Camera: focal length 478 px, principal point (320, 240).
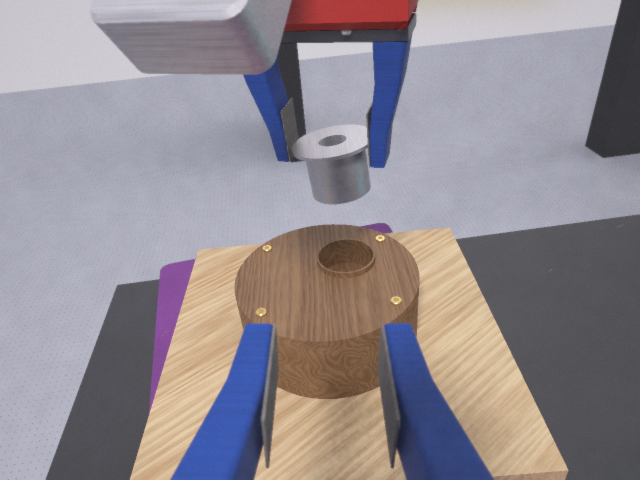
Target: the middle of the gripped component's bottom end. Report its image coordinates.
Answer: (341, 189)
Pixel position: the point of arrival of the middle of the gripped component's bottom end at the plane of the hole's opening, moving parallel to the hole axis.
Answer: (345, 255)
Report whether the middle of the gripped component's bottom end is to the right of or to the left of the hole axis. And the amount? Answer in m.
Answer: Left, 0.0001 m
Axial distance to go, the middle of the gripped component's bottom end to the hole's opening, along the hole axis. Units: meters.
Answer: 0.0487 m
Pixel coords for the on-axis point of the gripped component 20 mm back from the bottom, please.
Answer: (336, 159)
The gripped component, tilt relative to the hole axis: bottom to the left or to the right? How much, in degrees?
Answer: Right, 6 degrees
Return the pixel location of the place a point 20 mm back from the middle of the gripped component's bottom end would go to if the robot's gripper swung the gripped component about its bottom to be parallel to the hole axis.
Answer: (339, 159)
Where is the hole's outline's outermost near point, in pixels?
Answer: (346, 271)
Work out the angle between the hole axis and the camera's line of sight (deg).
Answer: 54 degrees
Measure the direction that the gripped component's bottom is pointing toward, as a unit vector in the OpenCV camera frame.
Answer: [0.19, 0.83, 0.53]
